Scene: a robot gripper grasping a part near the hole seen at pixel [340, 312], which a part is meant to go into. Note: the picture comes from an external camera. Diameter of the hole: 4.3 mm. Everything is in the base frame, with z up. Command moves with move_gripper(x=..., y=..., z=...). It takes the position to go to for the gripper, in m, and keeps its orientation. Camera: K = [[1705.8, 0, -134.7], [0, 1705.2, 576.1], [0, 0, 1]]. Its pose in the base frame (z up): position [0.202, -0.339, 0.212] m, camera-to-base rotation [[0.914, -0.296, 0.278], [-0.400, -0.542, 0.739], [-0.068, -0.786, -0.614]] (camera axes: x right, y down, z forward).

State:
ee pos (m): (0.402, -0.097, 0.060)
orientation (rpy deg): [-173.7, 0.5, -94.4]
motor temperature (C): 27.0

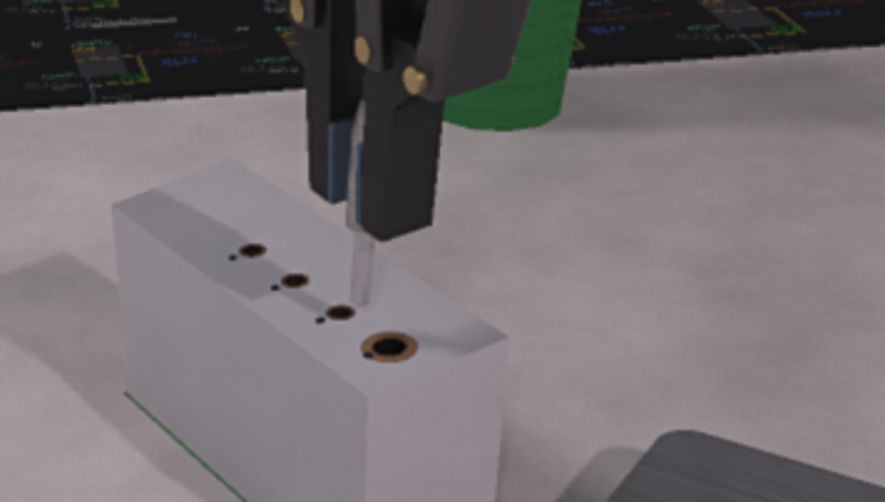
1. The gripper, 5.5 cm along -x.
move_gripper(x=0.347, y=-0.097, z=0.060)
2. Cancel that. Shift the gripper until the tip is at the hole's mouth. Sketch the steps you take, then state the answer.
Now at (0.402, -0.097, 0.060)
Move by (0.001, 0.007, -0.006)
x: 0.402 + 0.001 = 0.403
y: -0.097 + 0.007 = -0.090
z: 0.060 - 0.006 = 0.054
Answer: move_gripper(x=0.403, y=-0.090, z=0.054)
